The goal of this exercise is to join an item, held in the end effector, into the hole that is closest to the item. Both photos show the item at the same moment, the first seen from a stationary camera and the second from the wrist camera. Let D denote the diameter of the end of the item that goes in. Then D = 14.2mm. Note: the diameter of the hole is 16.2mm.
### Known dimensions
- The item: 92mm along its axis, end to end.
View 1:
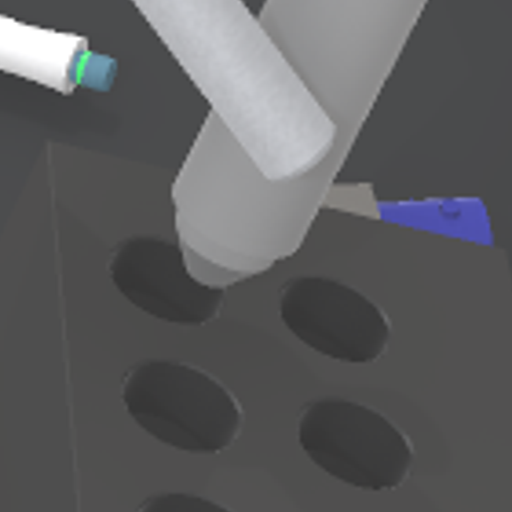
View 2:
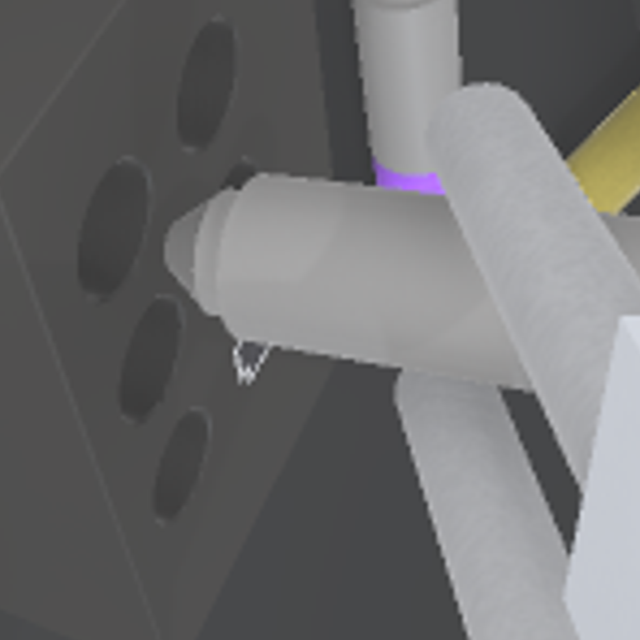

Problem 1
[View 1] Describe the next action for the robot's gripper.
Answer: Swing the item's back end 7° nearer to the camera, pivoting on its leading end. Shift the item 4.2 mm to the left and 2.5 mm further from the camera. Then guide it straight in.
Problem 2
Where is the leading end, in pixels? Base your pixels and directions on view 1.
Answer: (206, 273)
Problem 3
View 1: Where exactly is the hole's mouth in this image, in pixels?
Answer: (168, 279)
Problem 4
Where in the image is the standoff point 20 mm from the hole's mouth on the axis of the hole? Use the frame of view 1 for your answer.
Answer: (224, 167)
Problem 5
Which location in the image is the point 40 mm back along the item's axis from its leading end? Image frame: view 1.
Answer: (332, 27)
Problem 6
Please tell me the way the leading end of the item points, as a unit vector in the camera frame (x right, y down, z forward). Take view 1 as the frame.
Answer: [-0.44, 0.84, 0.30]
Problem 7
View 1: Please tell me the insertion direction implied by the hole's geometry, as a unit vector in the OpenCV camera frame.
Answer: [-0.43, 0.80, 0.42]
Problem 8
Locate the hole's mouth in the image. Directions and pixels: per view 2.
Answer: (116, 230)
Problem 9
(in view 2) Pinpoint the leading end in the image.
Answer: (176, 245)
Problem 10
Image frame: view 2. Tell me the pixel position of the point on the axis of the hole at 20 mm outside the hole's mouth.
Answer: (282, 275)
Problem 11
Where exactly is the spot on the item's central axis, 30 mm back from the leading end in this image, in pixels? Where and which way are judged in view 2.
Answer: (435, 283)
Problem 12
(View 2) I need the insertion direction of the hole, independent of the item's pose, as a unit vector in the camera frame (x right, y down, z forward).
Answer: [-0.86, -0.25, 0.44]
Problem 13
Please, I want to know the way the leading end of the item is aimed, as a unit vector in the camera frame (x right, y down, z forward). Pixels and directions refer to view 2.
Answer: [-0.86, -0.13, 0.50]
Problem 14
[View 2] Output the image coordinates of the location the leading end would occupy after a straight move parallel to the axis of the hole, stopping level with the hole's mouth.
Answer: (135, 234)
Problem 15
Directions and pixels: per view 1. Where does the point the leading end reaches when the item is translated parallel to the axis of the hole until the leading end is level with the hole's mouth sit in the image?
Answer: (191, 303)
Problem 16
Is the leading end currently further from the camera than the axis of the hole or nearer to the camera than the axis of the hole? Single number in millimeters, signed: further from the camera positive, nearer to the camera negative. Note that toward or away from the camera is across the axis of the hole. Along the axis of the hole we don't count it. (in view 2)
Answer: 4.9
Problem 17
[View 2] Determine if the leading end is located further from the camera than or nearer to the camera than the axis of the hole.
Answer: Further
